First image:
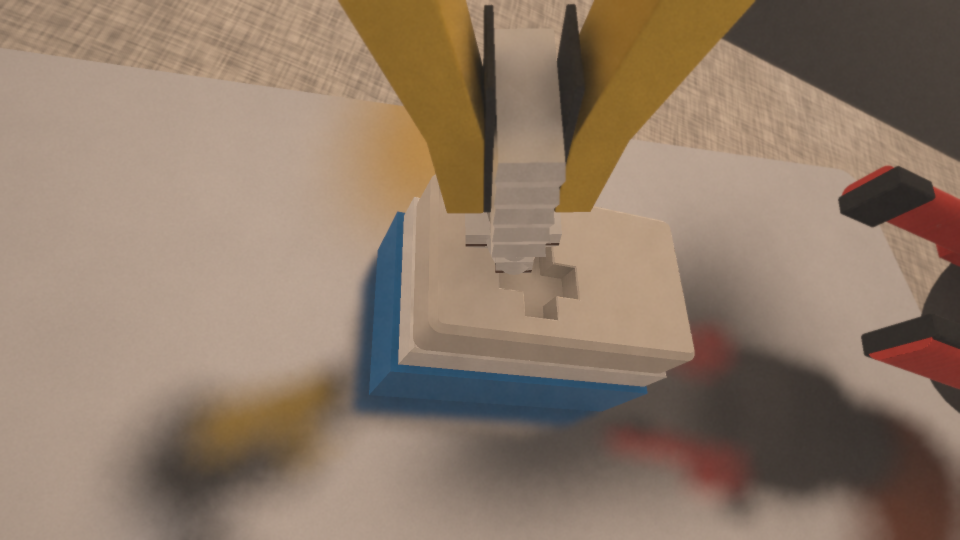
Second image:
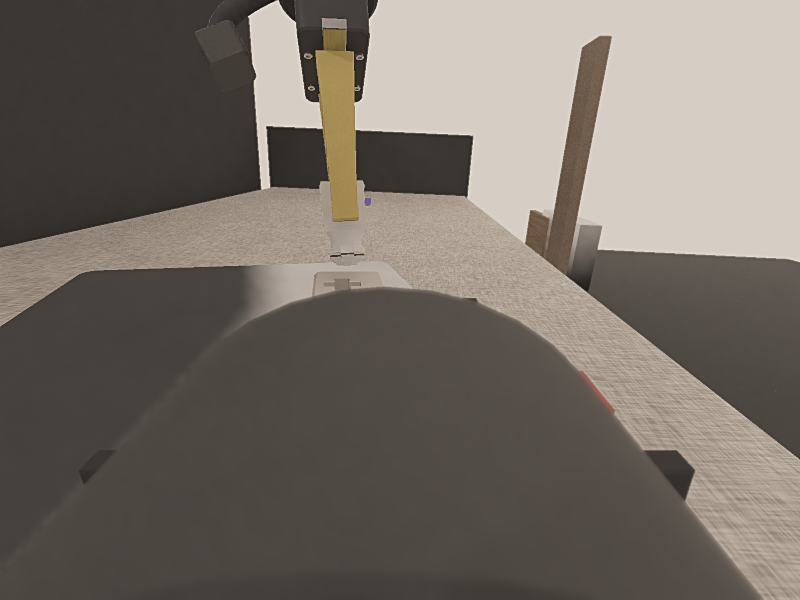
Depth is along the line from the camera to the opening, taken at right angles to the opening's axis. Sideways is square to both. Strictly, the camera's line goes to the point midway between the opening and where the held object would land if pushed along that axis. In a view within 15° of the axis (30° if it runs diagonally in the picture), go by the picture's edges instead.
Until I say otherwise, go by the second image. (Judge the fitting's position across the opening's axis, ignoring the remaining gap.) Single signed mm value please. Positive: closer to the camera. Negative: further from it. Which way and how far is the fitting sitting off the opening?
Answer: -12
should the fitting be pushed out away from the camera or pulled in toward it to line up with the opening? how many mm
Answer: pulled in toward the camera, 12 mm
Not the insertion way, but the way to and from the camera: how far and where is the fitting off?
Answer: 12 mm too far from the camera
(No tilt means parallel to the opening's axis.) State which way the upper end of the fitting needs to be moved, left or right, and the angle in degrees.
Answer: Right, 4 degrees
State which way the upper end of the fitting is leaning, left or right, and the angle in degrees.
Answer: Left, 4 degrees
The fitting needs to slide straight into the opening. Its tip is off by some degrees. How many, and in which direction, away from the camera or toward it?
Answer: 22 degrees, toward the camera.
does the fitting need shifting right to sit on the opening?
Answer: no
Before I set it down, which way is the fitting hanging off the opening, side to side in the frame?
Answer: Right
